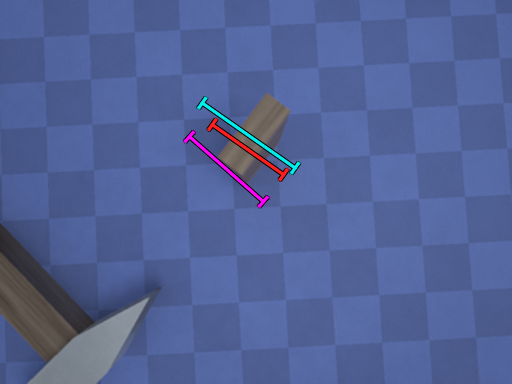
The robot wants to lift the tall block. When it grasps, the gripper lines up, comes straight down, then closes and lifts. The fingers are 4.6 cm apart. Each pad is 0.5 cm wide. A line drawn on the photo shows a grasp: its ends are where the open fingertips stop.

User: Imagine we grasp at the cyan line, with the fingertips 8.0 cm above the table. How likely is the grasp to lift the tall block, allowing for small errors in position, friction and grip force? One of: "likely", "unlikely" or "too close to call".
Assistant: unlikely
